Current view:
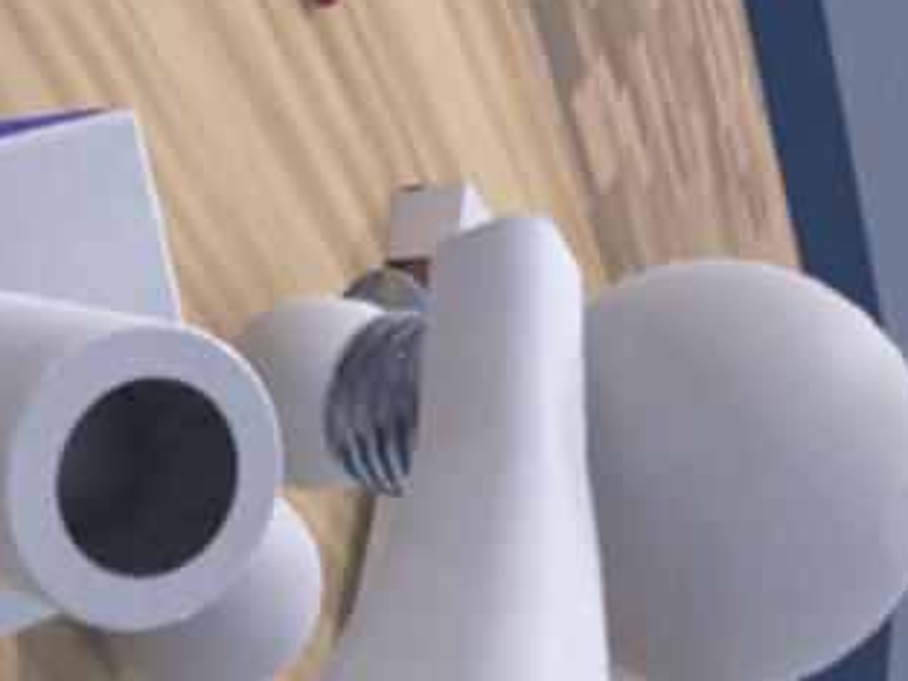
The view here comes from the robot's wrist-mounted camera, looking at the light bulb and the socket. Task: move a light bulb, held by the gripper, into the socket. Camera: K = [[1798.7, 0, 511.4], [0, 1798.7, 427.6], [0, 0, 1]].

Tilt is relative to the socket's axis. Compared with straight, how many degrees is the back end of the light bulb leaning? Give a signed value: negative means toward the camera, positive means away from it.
+7°

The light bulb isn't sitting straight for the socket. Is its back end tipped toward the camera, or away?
Away

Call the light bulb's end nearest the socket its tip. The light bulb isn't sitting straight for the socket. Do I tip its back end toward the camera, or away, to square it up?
Toward

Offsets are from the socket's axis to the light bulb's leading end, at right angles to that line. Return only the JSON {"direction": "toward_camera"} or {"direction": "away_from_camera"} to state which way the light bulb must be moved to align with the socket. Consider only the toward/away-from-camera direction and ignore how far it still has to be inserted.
{"direction": "toward_camera"}

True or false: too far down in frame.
False

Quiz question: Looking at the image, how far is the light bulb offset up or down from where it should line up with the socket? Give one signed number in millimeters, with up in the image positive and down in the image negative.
+10.0 mm
